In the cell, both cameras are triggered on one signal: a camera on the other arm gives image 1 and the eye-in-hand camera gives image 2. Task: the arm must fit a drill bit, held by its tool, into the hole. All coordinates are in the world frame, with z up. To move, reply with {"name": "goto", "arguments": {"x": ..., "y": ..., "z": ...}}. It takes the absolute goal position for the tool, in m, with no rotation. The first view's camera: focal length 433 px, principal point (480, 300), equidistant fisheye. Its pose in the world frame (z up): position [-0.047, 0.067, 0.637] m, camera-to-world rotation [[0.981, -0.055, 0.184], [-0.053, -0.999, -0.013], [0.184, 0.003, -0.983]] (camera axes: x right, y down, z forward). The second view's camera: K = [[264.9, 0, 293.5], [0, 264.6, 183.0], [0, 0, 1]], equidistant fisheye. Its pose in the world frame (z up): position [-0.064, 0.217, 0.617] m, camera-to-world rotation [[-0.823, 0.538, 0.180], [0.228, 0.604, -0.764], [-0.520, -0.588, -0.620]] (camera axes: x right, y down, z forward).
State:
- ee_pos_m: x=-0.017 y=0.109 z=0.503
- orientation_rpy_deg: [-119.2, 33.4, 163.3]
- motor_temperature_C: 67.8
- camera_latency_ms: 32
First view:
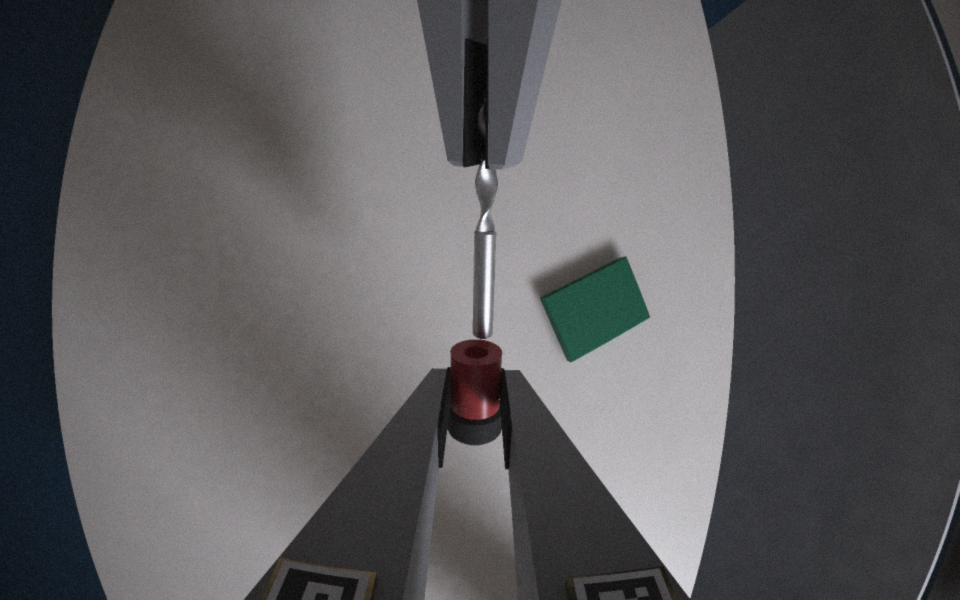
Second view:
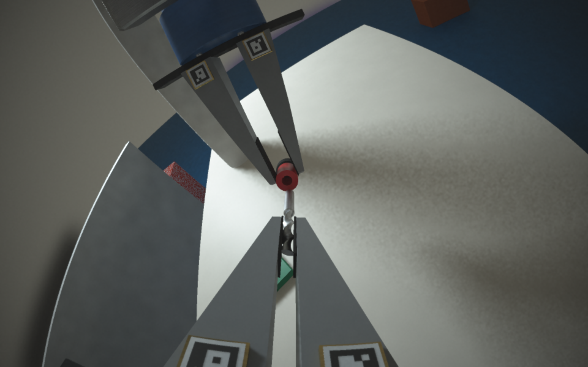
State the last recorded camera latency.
32 ms
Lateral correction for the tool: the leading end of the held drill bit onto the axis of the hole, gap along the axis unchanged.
{"name": "goto", "arguments": {"x": -0.021, "y": 0.105, "z": 0.512}}
